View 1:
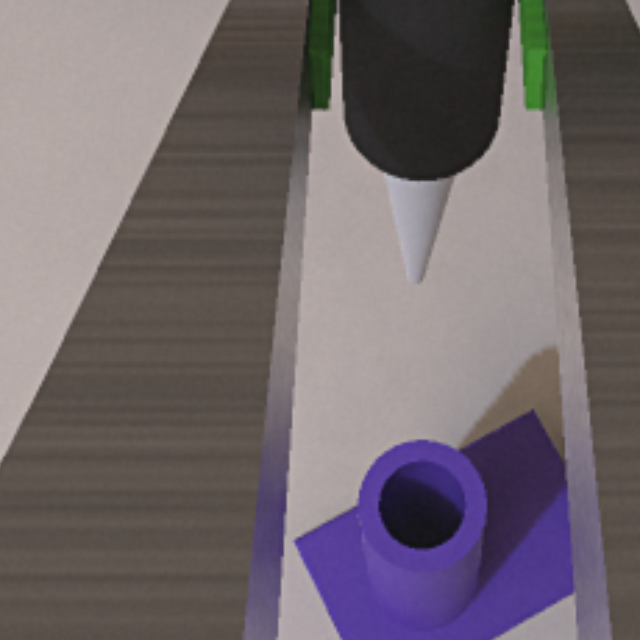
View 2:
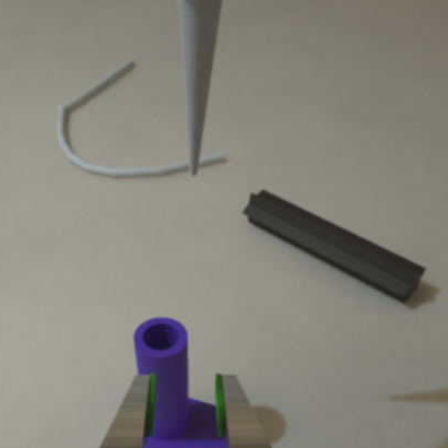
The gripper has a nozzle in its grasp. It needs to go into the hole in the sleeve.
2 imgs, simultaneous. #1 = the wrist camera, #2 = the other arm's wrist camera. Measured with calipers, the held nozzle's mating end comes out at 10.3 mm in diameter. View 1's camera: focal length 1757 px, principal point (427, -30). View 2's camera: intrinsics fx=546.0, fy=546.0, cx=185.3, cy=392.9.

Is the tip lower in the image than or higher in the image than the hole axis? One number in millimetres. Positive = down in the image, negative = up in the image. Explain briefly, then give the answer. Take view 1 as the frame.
Tip at (415, 276), hole at (422, 504)
Gap along the axis ≈ 55.2 mm
Pushed straight in, it lands at (417, 398)
Its miss has a component of 105.8 px up in the image
Scale that way ≈ 6.72 px/mm
Offset = 105.8 / 6.72 = 15.7 mm
Answer: -15.7
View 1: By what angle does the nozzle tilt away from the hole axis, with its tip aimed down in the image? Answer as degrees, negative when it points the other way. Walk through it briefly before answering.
Tip at (415, 276)
50 mm back along its center line: (422, 93)
If it were straight, that would be at (412, 107)
The difference has a component of 13.8 px up in the image
At about 9.08 px/mm, that's 13.8 / 9.08 = 1.5 mm
Its tail end leans asin(1.5 / 50) = 2° that way, so its tip points down in the image
Answer: +2
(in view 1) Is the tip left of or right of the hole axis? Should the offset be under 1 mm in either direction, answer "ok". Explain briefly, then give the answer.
Tip at (415, 276), hole at (422, 504)
Gap along the axis ≈ 55.2 mm
Pushed straight in, it lands at (417, 398)
Its miss has a component of 4.7 px left
Scale that way ≈ 6.68 px/mm
Offset = 4.7 / 6.68 = 0.7 mm
Answer: ok
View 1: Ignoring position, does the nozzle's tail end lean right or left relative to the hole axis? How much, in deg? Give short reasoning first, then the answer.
Tip at (415, 276)
50 mm back along its center line: (422, 93)
If it were straight, that would be at (412, 107)
The difference has a component of 9.8 px right
At about 10.0 px/mm, that's 9.8 / 10.0 = 1.0 mm
Its tail end leans asin(1.0 / 50) = 1° that way, so its tip points left
Answer: right, 1 deg
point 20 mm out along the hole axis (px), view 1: (421, 472)
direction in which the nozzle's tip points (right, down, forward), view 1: [-0.02, 0.52, 0.86]
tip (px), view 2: (193, 173)
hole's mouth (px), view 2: (160, 336)
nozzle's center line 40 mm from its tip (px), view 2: (200, 7)
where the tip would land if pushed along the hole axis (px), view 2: (193, 314)
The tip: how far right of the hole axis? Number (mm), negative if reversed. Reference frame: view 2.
+11.7
